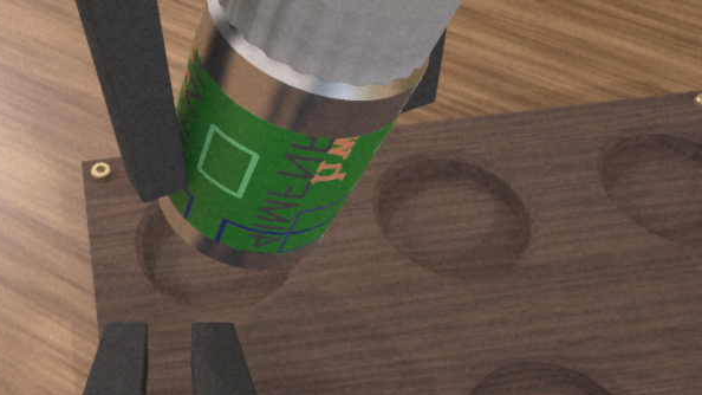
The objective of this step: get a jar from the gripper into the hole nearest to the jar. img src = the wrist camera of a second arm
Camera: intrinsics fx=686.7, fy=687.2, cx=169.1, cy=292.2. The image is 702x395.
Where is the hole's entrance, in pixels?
(219, 240)

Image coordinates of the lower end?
(240, 203)

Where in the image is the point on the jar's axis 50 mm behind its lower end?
(320, 19)

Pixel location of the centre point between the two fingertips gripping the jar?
(281, 137)

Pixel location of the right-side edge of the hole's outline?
(296, 247)

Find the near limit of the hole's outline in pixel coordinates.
(211, 306)

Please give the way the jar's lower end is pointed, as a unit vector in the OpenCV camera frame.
[-0.19, 0.54, 0.82]

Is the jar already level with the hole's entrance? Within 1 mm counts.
no

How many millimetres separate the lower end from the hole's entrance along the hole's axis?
26 mm

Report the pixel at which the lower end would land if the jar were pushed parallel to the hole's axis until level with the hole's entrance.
(232, 265)

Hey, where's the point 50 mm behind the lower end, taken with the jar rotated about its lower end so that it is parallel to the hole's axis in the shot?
(262, 20)

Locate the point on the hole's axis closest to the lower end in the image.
(224, 176)

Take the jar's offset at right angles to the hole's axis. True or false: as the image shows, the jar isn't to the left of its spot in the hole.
True

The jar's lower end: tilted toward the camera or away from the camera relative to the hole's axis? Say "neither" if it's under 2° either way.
toward

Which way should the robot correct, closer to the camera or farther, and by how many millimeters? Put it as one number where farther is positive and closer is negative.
+8 mm

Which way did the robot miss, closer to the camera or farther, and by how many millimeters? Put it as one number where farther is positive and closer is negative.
-8 mm
